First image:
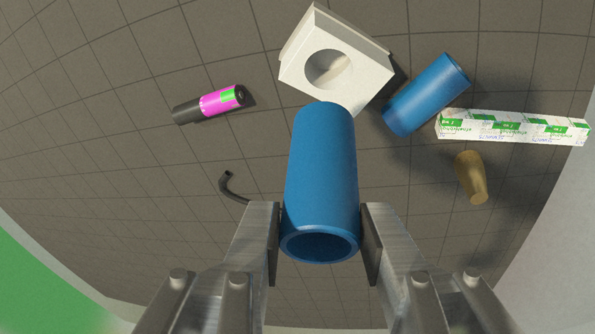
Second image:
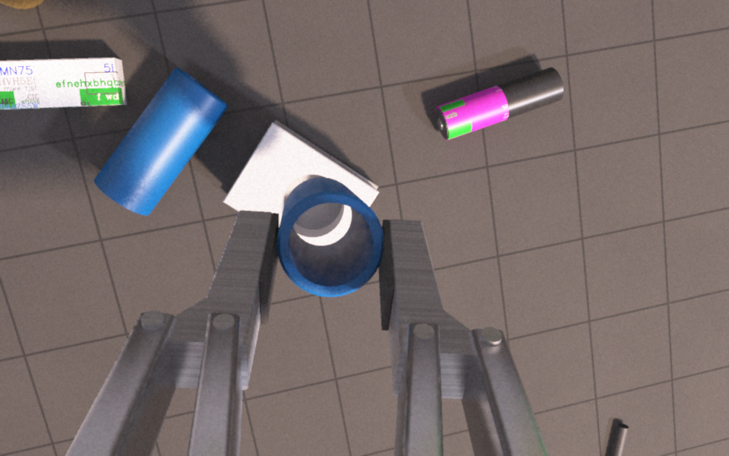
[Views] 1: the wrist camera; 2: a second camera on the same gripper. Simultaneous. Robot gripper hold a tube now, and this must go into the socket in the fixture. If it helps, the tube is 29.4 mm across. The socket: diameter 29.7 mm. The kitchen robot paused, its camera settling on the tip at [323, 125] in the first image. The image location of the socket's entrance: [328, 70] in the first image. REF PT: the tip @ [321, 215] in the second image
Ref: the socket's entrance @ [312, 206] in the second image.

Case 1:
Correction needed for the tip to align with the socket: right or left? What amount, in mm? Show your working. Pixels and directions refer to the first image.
Tip at [323, 125], socket at [328, 70]
Gap along the axis ≈ 49.7 mm
Pushed straight in, it lands at [321, 72]
Its miss has a component of 7.0 px left
Scale that way ≈ 1.65 px/mm
Offset = 7.0 / 1.65 = 4.2 mm
Answer: right, 4.2 mm
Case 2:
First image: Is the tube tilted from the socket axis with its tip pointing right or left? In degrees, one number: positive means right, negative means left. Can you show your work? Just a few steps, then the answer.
Tip at [323, 125]
50 mm back along its center line: [320, 211]
If it were straight, that would be at [326, 211]
The difference has a component of 5.4 px left
At about 2.63 px/mm, that's 5.4 / 2.63 = 2.1 mm
Its tail end leans asin(2.1 / 50) = 2° that way, so its tip points right
Answer: 2
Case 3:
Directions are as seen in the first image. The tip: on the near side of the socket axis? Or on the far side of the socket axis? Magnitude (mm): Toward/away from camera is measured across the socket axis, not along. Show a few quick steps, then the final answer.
Tip at [323, 125], socket at [328, 70]
Gap along the axis ≈ 49.7 mm
Pushed straight in, it lands at [321, 72]
Its miss has a component of 1.9 px to the far side
Scale that way ≈ 1.4 px/mm
Offset = 1.9 / 1.4 = 1.4 mm
Answer: far side, 1.4 mm
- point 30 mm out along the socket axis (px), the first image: [330, 98]
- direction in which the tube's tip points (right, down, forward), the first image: [0.08, -0.75, 0.66]
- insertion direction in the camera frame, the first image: [0.04, -0.75, 0.66]
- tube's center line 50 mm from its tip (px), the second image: [328, 236]
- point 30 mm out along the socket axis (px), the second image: [311, 213]
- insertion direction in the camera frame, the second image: [-0.07, -0.14, 0.99]
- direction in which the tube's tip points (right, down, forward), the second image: [-0.11, -0.14, 0.98]
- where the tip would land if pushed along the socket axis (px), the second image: [321, 202]
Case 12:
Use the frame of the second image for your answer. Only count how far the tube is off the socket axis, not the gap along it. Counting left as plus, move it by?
4.2 mm
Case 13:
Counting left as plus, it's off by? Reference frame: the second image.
-4.2 mm
